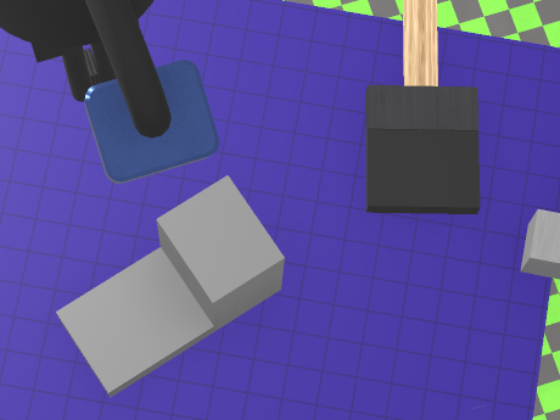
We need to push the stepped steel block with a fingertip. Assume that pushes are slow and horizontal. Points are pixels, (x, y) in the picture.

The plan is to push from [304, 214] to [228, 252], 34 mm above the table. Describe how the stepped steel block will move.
It slides along with almost no turn.
